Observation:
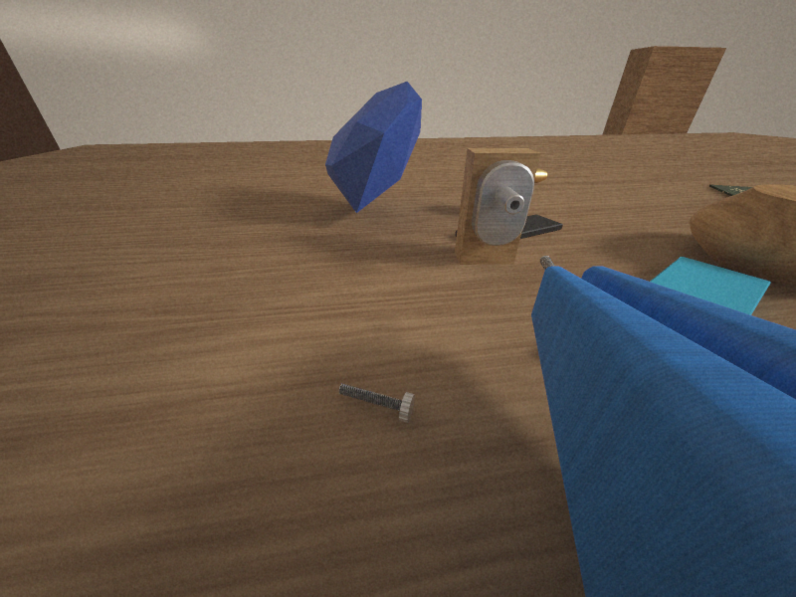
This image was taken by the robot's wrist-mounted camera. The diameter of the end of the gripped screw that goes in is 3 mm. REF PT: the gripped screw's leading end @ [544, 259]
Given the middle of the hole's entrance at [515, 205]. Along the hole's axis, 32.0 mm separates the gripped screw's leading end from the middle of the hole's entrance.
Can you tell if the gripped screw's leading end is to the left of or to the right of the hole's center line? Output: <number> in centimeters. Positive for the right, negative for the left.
-0.05

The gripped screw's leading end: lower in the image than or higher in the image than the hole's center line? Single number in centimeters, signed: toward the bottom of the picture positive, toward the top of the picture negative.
0.70

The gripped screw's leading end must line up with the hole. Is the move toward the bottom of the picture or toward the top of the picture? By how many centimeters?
Up, 0.70 cm

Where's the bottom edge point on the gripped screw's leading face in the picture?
[542, 263]

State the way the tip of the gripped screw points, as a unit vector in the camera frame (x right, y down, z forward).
[0.03, -0.66, 0.75]

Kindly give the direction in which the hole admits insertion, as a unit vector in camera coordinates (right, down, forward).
[-0.01, -0.55, 0.83]

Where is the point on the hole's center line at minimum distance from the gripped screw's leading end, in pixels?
[552, 237]

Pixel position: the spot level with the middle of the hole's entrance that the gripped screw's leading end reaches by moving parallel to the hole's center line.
[509, 223]

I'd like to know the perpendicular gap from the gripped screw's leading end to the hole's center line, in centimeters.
0.70 cm
